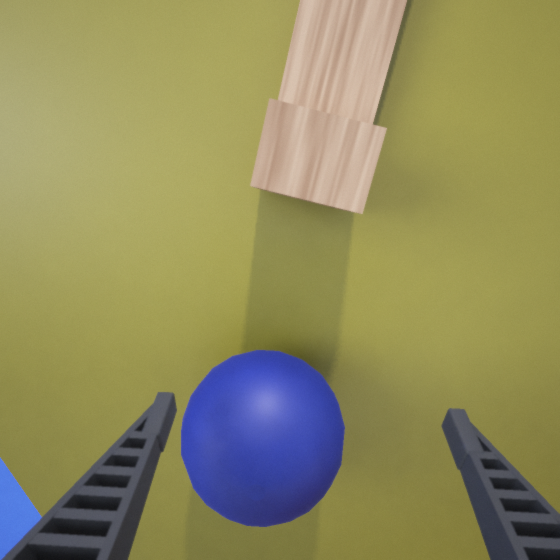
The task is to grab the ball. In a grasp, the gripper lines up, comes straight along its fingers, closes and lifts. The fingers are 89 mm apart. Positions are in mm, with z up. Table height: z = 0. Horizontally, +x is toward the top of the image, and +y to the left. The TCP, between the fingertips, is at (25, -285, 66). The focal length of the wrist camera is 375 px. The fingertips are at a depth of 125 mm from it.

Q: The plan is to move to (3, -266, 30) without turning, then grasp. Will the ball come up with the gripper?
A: Yes
